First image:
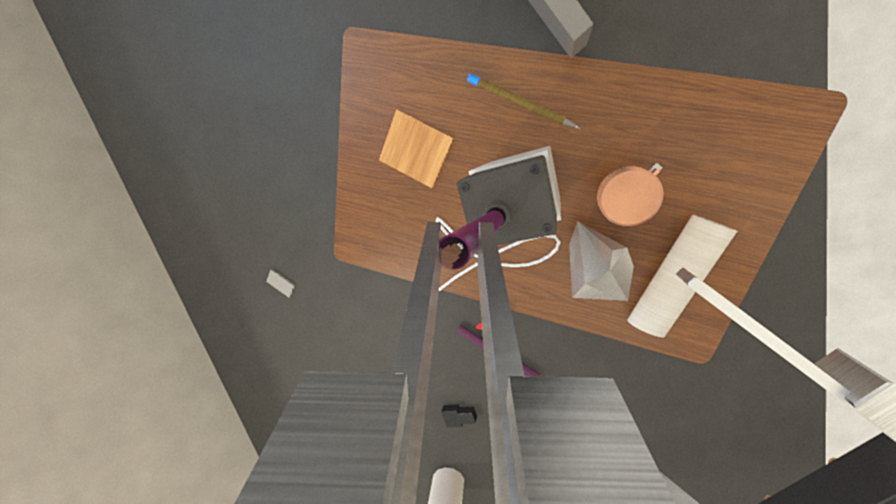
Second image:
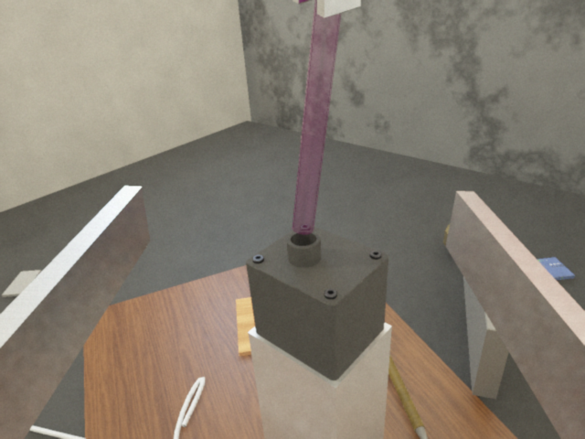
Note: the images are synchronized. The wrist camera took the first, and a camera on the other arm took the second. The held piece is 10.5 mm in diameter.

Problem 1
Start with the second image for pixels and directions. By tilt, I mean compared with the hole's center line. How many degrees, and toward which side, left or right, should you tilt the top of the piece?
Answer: 9 degrees, left

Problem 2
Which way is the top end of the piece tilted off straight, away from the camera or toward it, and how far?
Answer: Away from the camera, 2 degrees
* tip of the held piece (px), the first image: [494, 219]
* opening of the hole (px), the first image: [495, 217]
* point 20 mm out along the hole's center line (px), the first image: [490, 224]
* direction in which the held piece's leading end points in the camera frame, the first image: [0.22, -0.18, 0.96]
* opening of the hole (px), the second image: [303, 238]
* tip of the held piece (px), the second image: [302, 229]
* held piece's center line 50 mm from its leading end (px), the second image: [314, 127]
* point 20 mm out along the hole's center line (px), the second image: [301, 202]
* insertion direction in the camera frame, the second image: [0.07, 0.86, 0.51]
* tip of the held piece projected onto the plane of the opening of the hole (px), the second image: [303, 238]
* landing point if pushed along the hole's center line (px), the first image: [496, 217]

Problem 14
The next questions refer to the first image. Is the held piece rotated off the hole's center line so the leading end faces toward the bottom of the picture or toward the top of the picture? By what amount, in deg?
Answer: down, 8 degrees

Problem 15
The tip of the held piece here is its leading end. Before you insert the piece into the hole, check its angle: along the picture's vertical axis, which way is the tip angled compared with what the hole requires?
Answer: Down

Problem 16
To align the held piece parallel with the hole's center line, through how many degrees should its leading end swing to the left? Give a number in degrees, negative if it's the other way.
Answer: -3
